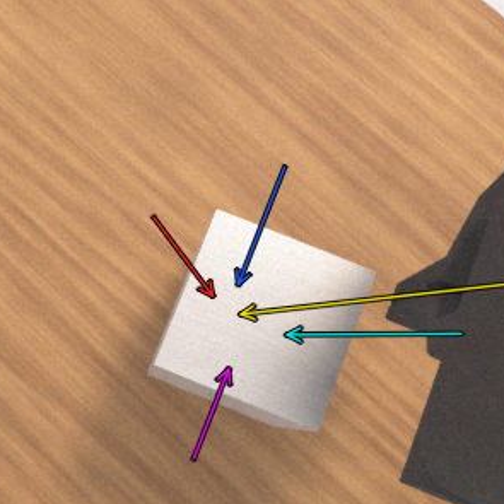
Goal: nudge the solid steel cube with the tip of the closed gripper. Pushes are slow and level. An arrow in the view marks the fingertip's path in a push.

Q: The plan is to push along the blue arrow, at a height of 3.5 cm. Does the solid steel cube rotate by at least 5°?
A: Yes
